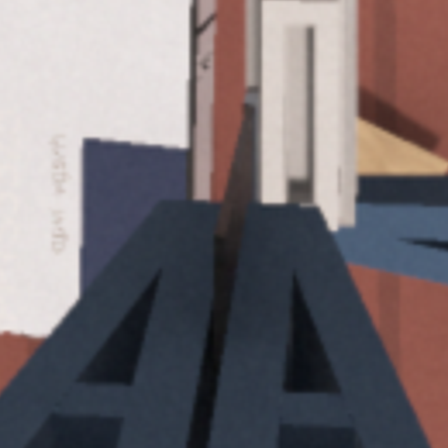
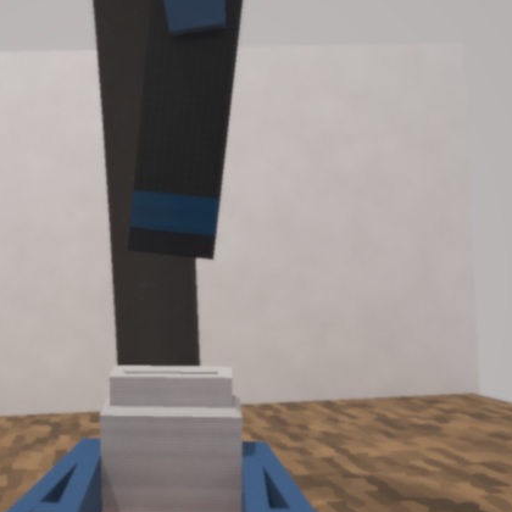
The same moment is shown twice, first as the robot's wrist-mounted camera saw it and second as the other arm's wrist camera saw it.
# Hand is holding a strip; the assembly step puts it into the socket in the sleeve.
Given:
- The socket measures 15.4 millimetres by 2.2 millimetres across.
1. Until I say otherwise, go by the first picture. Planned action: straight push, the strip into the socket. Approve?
No. Tilt the strip's tail end 7 degrees toward the bottom of the picture, pivoting on its tip. Shift the strip 3.1 mm right. Then slide it straight in.
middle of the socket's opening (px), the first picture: [300, 115]
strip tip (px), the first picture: [253, 179]
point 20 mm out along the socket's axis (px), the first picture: [294, 183]
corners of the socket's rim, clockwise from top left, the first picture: [287, 25], [313, 26], [312, 204], [286, 204]
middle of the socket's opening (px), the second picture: [171, 371]
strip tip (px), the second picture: [170, 254]
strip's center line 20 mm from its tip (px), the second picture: [183, 132]
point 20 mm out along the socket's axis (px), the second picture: [169, 250]
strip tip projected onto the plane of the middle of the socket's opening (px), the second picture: [172, 366]
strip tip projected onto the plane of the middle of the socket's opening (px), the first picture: [263, 115]
